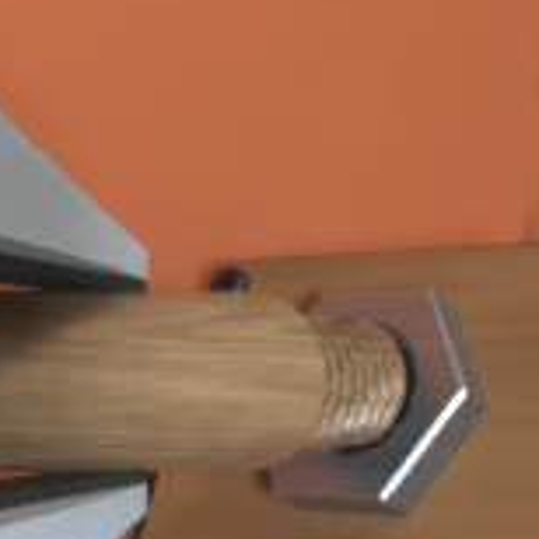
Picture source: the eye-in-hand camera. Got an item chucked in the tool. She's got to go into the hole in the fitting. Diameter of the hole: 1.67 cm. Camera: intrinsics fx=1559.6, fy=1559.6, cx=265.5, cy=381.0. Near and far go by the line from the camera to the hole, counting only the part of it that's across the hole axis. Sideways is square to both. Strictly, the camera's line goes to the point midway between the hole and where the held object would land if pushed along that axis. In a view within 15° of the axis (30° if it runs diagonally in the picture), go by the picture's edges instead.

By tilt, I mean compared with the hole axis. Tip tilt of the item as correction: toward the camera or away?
As correction, the tip should be tilted 12° toward the camera.
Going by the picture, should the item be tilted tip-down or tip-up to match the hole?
tip-down
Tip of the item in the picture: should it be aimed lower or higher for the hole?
lower
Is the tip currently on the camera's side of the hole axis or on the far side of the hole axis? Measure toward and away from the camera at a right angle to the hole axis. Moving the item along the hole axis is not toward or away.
Camera's side
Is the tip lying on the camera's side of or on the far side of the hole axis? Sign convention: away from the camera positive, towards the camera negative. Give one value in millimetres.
-2
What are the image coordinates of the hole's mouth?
(351, 389)
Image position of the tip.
(354, 381)
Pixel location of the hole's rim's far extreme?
(312, 360)
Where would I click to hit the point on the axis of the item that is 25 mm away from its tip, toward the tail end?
(230, 381)
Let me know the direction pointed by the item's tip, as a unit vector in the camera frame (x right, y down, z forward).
[0.60, 0.00, 0.80]
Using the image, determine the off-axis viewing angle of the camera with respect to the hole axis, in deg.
40
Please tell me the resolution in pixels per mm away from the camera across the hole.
6.1
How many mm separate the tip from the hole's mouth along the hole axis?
3 mm
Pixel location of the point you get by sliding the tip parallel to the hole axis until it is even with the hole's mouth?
(366, 390)
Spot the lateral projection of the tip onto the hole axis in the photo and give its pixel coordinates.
(338, 380)
